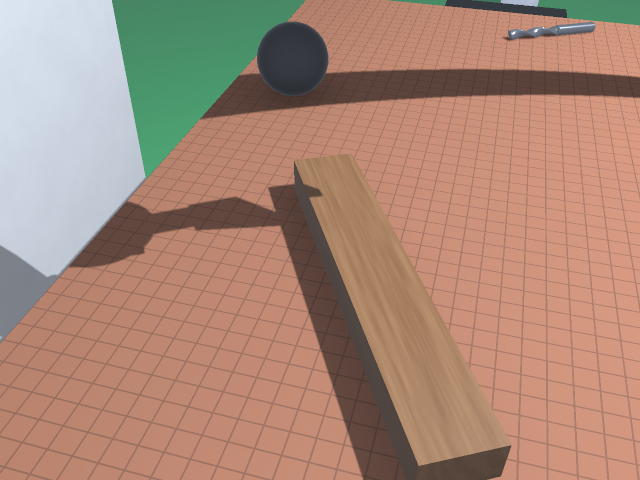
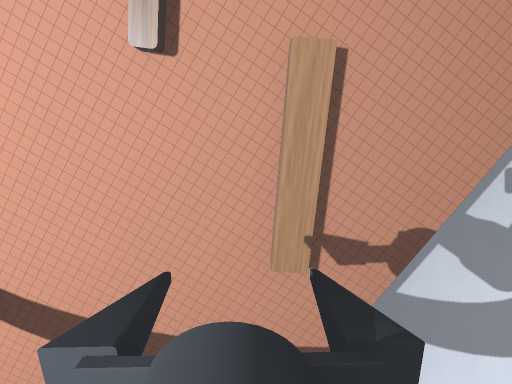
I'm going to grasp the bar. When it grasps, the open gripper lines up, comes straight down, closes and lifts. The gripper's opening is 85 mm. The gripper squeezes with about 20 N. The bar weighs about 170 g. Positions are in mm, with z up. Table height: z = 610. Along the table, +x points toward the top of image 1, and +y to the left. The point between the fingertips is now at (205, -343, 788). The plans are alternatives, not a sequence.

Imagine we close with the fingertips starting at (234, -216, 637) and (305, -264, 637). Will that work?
No.

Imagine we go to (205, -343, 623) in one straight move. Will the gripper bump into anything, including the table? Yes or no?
Yes

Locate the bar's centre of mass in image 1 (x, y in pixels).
(374, 283)

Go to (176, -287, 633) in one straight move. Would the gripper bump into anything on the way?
No

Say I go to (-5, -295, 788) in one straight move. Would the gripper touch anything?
No

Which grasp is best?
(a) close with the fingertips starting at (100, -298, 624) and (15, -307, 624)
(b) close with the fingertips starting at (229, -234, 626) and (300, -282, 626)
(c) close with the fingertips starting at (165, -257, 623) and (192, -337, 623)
(c)

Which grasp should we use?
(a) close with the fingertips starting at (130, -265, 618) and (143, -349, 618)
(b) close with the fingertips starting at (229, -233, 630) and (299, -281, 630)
(a)

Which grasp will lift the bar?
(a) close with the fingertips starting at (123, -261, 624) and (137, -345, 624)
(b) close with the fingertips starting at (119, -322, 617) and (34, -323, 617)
(a)

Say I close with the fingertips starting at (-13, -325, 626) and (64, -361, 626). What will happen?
A finger catches its edge, and pushes it aside.

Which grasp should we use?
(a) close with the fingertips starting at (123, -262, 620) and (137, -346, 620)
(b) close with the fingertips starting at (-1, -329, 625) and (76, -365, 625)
(a)
